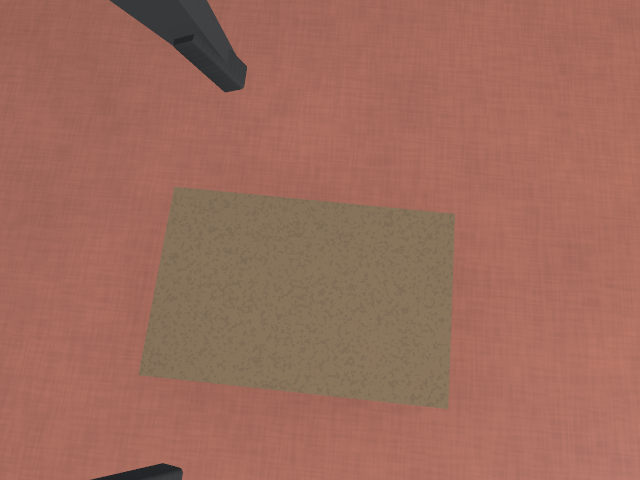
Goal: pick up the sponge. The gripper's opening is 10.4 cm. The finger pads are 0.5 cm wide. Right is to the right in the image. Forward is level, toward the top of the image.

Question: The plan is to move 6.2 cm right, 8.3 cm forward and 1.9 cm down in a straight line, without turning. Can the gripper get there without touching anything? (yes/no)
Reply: yes
